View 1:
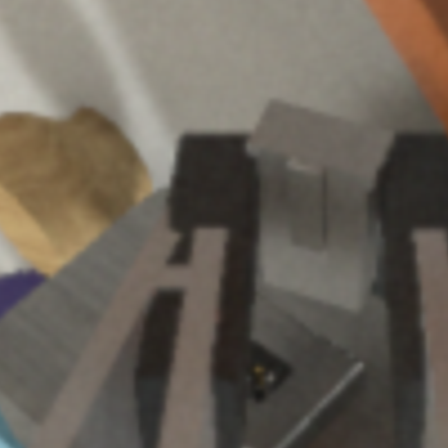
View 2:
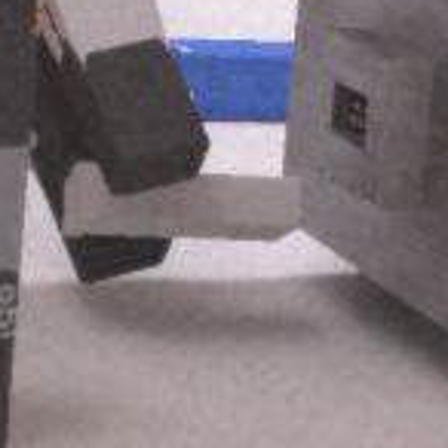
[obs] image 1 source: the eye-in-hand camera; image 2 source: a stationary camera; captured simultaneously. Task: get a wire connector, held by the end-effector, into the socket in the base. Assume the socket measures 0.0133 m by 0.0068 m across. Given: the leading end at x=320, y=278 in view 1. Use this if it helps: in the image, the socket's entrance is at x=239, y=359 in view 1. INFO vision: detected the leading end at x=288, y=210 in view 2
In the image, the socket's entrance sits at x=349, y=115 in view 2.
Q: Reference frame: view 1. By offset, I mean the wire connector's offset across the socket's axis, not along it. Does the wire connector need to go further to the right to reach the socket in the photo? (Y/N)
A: N
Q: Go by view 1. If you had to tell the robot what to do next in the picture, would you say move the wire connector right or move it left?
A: I'd say move it left.
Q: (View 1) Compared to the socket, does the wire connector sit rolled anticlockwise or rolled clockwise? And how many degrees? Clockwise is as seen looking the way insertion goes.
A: anticlockwise, 20.1°
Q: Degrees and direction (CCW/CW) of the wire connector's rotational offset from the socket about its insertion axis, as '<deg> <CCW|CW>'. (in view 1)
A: 20.1 CCW
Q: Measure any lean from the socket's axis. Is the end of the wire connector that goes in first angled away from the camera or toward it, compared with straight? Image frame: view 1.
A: away
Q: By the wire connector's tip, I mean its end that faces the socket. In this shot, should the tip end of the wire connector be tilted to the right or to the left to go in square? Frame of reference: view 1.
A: It should be tilted to the right.
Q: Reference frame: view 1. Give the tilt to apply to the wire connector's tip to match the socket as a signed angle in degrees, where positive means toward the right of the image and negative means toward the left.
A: +3.6°
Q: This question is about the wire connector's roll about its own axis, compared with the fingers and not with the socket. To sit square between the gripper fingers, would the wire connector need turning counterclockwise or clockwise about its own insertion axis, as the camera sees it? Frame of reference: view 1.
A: Counterclockwise
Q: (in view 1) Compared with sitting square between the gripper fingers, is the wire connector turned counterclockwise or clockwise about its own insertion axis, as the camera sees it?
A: Clockwise
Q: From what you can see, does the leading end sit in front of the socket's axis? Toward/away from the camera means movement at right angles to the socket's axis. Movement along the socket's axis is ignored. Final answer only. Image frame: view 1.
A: no
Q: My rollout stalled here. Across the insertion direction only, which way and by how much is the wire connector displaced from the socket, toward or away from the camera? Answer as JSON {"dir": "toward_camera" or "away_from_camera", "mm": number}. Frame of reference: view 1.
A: {"dir": "away_from_camera", "mm": 6.3}
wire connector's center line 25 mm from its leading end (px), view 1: x=320, y=152
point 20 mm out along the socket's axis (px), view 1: x=218, y=263
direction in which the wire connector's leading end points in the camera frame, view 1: [0.02, 0.70, 0.72]
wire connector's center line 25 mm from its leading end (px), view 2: x=92, y=201
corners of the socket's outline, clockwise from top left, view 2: x=334, y=79, x=369, y=97, x=364, y=151, x=329, y=132
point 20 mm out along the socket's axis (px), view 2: x=194, y=108
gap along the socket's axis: 5.8 mm
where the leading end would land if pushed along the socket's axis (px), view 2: x=332, y=211
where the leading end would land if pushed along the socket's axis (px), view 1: x=323, y=304
